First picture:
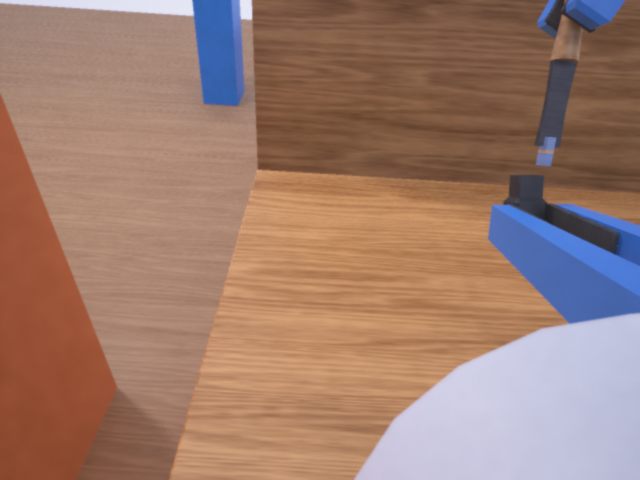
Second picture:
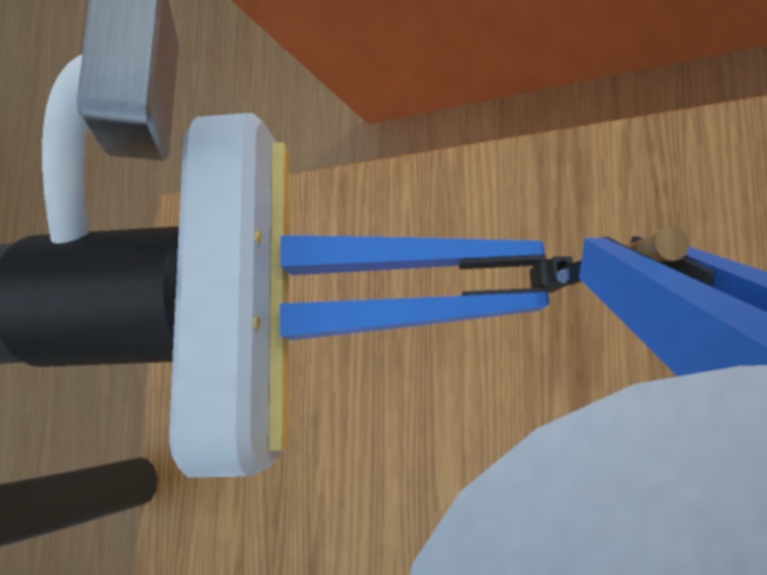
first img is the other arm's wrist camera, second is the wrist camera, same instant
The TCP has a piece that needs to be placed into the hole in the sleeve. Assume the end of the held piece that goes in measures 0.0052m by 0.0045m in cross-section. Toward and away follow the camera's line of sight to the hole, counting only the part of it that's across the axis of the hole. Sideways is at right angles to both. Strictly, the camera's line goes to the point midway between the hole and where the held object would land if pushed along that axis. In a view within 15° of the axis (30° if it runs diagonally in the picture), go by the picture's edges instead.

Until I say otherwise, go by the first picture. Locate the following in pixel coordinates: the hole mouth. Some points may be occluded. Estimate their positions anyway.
[526, 175]
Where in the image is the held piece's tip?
[543, 165]
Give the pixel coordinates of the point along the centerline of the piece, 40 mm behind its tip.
[568, 38]
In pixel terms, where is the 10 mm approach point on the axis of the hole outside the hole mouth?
[528, 145]
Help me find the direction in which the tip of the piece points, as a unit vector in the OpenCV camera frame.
[-0.10, 0.97, 0.20]
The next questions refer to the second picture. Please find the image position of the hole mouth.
[563, 267]
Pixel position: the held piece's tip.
[562, 276]
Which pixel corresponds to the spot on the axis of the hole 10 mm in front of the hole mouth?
[574, 260]
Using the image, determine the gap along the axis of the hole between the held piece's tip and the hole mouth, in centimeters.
0.33 cm
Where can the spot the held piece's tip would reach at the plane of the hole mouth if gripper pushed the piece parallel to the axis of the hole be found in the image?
[559, 278]
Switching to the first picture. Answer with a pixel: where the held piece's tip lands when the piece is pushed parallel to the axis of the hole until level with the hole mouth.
[542, 175]
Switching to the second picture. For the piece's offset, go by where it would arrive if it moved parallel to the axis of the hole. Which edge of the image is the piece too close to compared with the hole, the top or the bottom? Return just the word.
bottom
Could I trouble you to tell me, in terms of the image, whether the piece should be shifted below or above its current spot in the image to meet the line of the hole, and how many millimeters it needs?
Above, 2.8 mm
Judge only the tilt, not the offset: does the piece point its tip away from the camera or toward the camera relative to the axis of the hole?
away
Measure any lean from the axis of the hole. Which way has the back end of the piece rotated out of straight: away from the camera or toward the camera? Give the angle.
Toward the camera, 5°
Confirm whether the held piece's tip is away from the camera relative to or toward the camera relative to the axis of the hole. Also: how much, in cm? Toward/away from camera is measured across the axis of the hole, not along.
toward, 0.38 cm
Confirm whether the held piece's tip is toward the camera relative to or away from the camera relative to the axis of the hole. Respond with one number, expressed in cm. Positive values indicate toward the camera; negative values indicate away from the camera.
+0.38
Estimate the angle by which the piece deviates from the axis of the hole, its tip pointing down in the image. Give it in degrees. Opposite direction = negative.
-4
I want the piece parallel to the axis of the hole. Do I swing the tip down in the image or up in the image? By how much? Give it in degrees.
down, 4 deg
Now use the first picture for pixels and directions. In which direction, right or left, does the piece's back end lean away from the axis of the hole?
right
